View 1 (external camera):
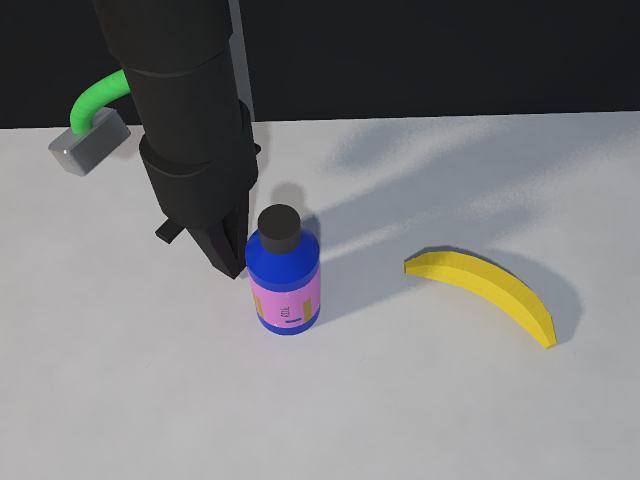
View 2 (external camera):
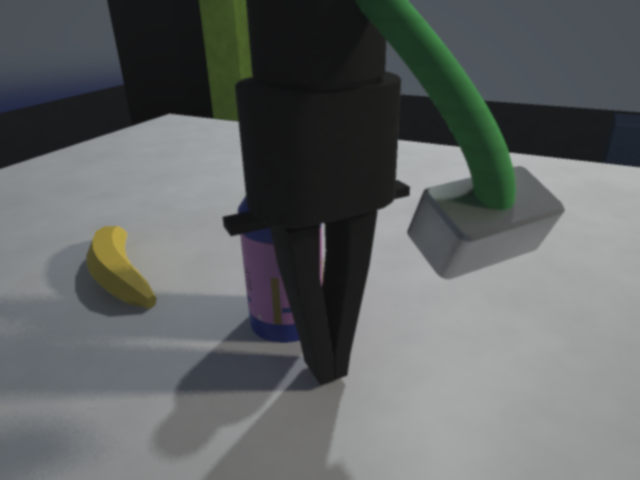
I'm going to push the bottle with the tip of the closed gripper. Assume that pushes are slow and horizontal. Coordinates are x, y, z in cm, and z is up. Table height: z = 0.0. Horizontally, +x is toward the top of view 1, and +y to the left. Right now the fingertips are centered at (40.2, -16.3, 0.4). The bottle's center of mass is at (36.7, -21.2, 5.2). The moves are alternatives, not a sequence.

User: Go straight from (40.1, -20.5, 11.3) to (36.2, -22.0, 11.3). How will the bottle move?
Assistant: It starts to tip over.

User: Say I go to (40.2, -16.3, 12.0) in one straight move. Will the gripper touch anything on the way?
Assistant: No.

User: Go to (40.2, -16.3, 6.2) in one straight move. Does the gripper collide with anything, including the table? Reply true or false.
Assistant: false

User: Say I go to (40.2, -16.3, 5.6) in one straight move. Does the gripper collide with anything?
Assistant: No
